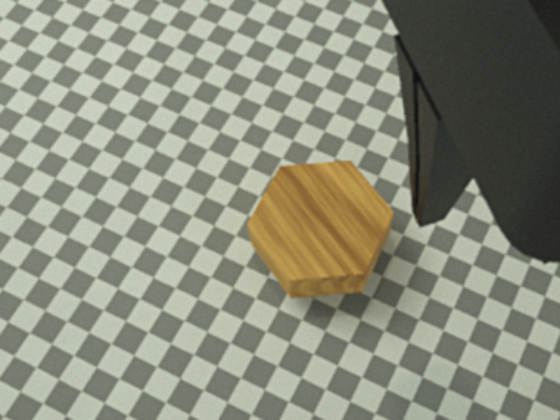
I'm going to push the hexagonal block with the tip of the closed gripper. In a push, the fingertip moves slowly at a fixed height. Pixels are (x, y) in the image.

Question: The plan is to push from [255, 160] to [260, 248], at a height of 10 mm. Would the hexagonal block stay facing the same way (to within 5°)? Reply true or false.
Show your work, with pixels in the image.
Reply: In the image, it goes mostly down.
The center of mass is at [320, 228].
The push's line passes left of the center of mass.
Pushing down, left of the center of mass, turns it counterclockwise.
Answer: false
